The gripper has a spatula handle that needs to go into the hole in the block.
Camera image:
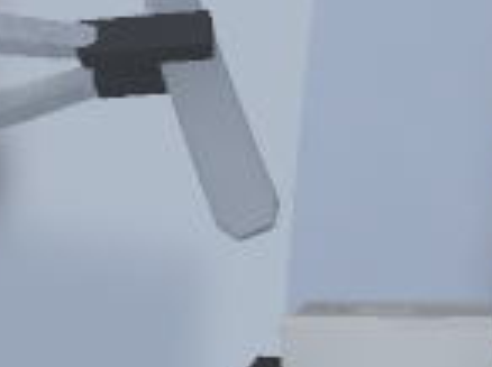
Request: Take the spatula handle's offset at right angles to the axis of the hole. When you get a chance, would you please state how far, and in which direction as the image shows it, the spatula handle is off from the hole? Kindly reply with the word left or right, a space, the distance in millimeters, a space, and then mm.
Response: left 26 mm
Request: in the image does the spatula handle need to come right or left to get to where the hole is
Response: right
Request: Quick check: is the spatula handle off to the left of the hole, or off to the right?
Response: It's off to the left.
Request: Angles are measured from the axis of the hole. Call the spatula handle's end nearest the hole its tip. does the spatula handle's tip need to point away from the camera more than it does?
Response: yes
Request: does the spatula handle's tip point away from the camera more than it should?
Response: no
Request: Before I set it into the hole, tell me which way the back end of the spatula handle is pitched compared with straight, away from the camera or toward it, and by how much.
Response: Away from the camera by 19°
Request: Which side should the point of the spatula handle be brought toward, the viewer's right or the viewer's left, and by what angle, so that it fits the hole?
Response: The viewer's left, 22°
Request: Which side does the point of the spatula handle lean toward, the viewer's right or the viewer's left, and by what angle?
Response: The viewer's right, 22°
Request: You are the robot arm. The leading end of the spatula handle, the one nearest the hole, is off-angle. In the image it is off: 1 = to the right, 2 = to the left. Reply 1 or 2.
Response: 1
